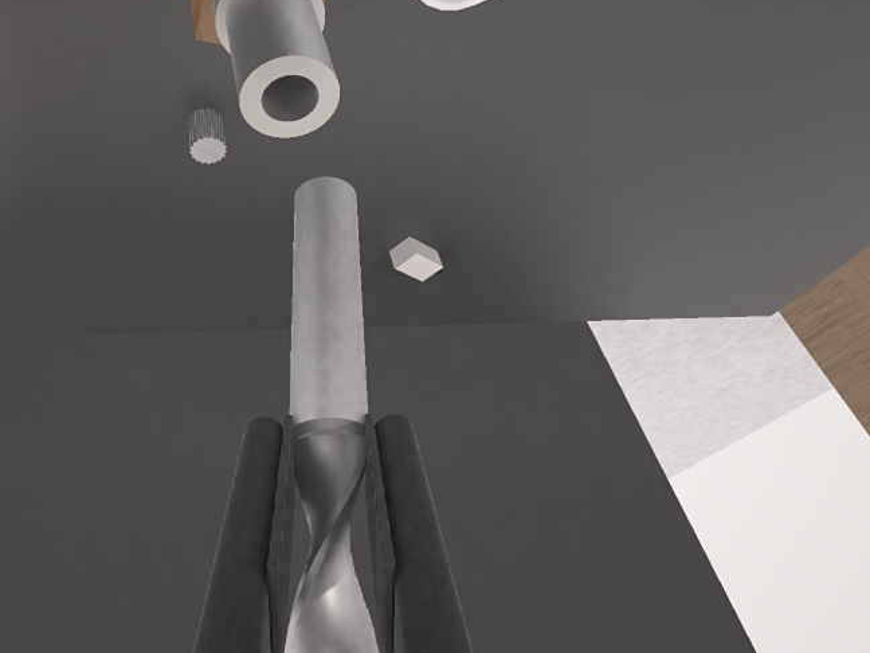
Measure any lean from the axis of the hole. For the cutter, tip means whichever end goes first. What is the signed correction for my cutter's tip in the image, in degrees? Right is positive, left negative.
-10°

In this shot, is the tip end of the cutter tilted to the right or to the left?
It's tilted to the right.

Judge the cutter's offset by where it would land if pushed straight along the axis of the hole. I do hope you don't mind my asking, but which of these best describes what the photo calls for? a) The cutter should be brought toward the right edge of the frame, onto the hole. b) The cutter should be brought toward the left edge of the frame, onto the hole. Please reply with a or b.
b

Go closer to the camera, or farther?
Closer.

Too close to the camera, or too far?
Too far.
